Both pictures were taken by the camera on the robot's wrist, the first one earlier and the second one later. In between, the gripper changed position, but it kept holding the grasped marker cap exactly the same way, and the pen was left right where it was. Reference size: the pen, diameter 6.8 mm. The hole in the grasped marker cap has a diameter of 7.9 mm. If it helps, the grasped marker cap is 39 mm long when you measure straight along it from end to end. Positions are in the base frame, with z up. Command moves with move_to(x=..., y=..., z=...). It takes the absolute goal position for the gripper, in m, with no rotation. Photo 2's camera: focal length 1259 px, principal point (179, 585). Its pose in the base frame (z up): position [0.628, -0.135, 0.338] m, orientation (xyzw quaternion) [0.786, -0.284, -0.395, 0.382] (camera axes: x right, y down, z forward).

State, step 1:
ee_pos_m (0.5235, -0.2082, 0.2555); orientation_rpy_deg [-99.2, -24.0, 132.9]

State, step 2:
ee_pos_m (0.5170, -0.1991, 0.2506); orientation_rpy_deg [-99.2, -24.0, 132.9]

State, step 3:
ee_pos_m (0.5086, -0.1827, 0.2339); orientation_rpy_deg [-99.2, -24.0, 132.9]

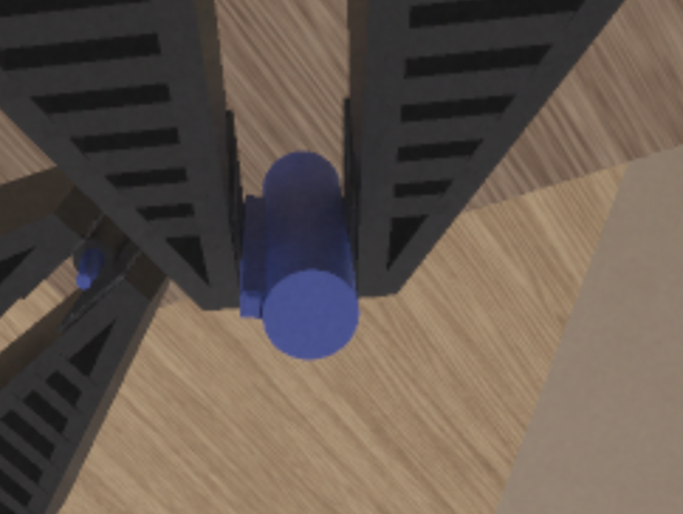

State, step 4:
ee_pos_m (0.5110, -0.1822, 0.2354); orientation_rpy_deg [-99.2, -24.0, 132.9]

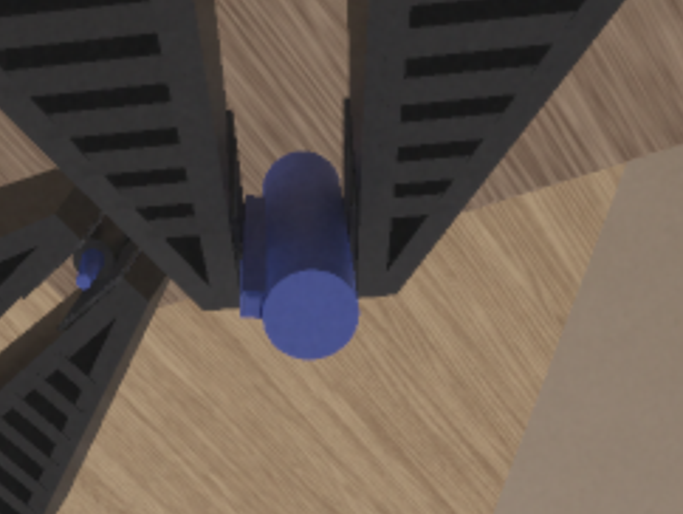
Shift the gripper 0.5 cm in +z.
move_to(x=0.5110, y=-0.1822, z=0.2404)
